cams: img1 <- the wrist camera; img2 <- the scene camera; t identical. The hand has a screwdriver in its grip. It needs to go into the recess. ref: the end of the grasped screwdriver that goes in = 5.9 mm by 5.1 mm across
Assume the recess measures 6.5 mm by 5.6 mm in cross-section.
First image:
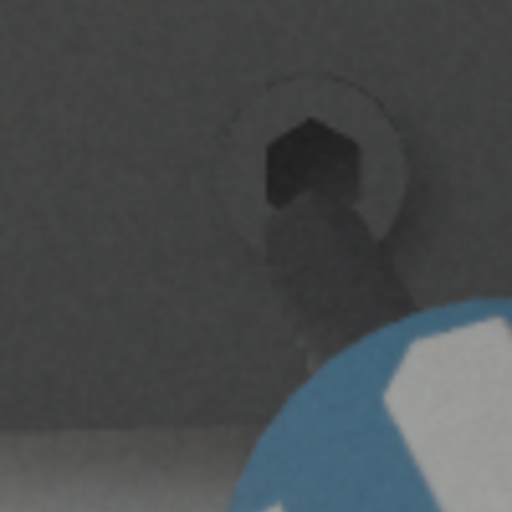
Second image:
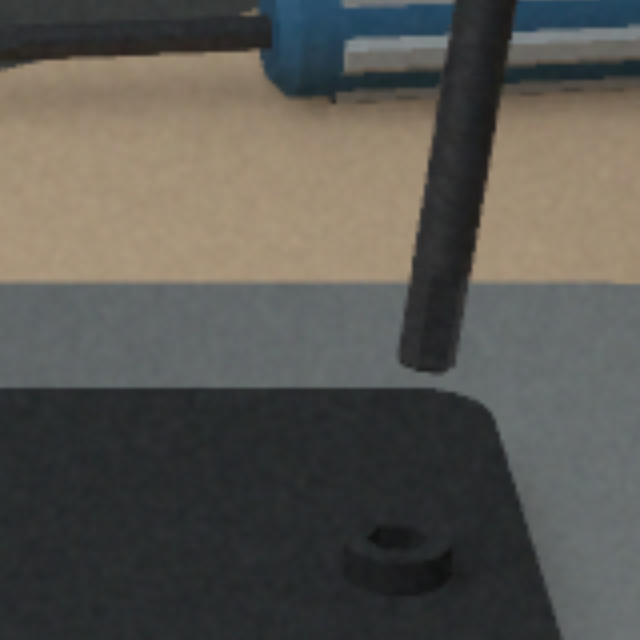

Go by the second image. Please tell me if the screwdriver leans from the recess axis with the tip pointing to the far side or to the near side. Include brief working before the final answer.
If it were straight, the screwdriver would be seen about 67° from end-on
It's seen about 75° from end-on
Its back end leans 75 - 67 = 8° to the far side, so its tip points to the near side
=> near side
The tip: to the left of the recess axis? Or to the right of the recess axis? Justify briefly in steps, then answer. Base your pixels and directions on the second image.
Tip at (425, 366), recess at (397, 537)
Gap along the axis ≈ 18.9 mm
Pushed straight in, it lands at (416, 538)
Its miss has a component of 18.7 px right
Scale that way ≈ 9.93 px/mm
Offset = 18.7 / 9.93 = 1.9 mm
=> right
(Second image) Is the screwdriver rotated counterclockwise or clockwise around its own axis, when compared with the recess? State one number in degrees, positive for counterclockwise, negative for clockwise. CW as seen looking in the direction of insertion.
5
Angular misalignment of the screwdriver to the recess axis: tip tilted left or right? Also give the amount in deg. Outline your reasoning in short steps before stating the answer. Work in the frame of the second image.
Tip at (425, 366)
30 mm back along its center line: (474, 69)
If it were straight, that would be at (439, 76)
The difference has a component of 34.7 px right
At about 10.48 px/mm, that's 34.7 / 10.48 = 3.3 mm
Its back end leans asin(3.3 / 30) = 6° that way, so its tip points left
=> left, 6 deg
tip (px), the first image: (312, 242)
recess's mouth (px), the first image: (313, 173)
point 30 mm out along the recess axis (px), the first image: (314, 229)
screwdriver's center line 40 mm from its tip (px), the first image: (437, 472)
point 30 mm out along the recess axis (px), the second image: (411, 261)
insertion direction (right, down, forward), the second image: [-0.03, 0.93, 0.37]
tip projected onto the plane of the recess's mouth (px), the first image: (311, 206)
